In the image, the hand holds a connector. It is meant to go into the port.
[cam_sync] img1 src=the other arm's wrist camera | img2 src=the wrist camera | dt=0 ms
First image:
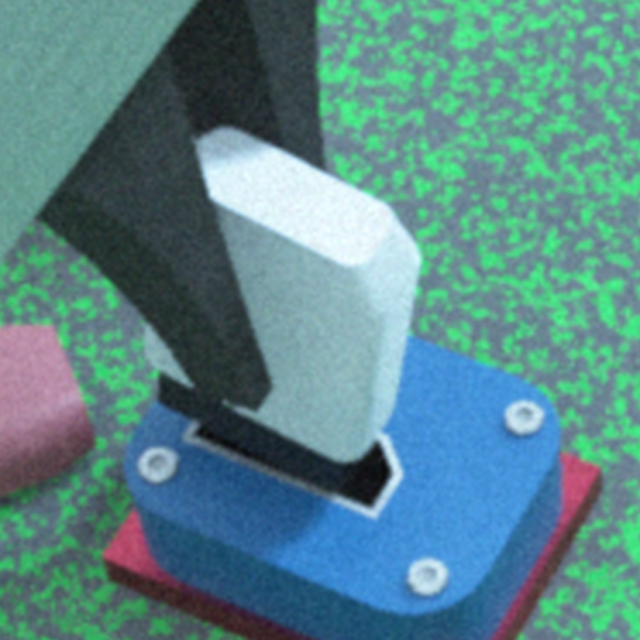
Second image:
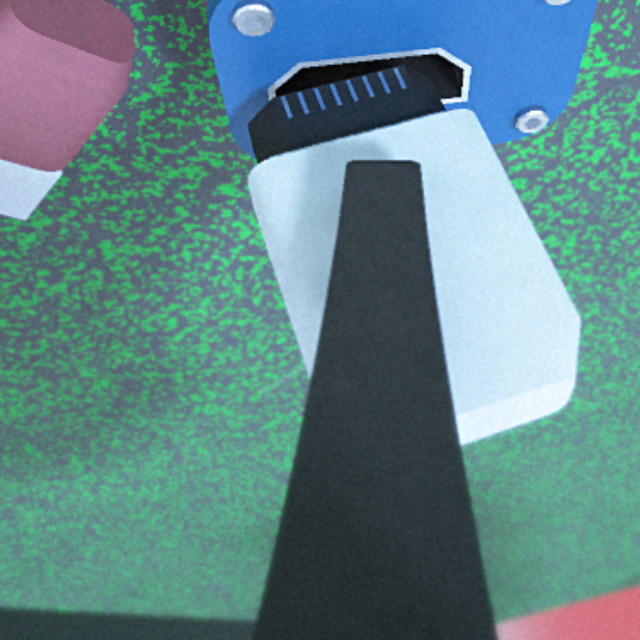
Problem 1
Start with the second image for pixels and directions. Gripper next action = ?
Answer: Tilt the connector's rear end 10° left, pivoting on its tip. Shift the connector 4 mm right. Then guide it straight in.
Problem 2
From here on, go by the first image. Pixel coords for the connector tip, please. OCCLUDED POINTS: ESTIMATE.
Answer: [265, 422]
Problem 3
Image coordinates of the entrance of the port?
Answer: [299, 443]
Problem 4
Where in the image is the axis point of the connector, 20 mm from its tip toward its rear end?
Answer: [274, 330]
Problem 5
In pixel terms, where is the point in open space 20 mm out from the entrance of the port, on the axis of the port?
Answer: [280, 344]
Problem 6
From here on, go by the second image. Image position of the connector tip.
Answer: [340, 103]
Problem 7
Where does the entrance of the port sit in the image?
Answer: [370, 84]
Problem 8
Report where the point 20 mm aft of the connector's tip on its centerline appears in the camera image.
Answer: [392, 227]
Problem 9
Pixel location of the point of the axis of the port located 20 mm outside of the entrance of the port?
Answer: [395, 214]
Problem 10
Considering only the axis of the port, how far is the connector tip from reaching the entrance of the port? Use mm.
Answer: 2 mm
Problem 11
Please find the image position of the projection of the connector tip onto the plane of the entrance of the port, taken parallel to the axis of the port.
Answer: [338, 89]
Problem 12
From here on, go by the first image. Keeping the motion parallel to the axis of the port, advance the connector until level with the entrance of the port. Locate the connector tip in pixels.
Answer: [267, 433]
